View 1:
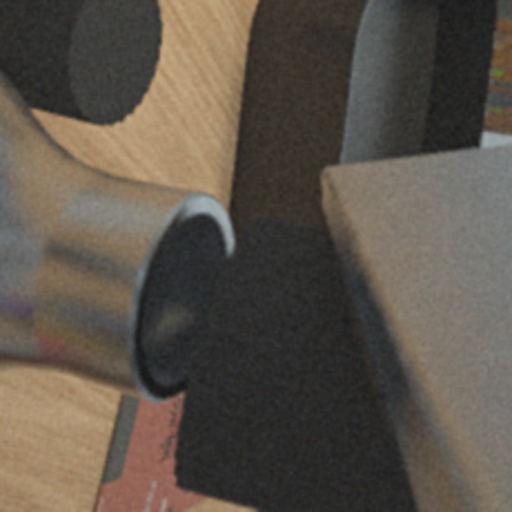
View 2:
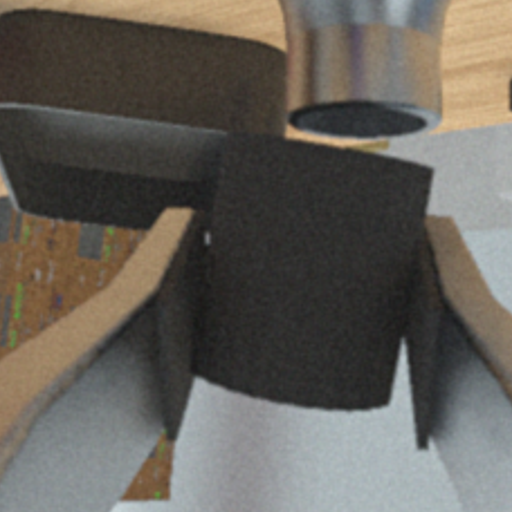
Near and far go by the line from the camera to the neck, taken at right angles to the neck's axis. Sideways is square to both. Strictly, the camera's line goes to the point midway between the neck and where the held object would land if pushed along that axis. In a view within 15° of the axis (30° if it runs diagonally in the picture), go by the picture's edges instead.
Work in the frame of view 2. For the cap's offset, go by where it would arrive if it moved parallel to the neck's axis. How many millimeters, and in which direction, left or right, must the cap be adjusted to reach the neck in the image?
4.0 mm, right
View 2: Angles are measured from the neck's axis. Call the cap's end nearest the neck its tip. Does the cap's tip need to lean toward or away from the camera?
It needs to lean away from the camera.
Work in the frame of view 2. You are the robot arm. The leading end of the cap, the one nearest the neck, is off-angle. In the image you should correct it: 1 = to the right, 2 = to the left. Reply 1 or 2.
2
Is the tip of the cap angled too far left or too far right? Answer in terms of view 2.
Too far right
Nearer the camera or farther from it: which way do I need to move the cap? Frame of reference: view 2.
Farther from it.
